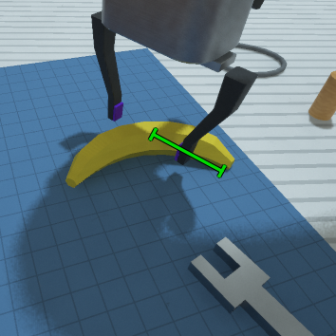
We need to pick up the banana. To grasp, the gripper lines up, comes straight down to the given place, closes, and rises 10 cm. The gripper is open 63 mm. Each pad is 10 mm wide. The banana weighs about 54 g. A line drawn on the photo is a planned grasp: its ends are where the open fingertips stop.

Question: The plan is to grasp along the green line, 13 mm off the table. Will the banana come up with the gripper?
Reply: No
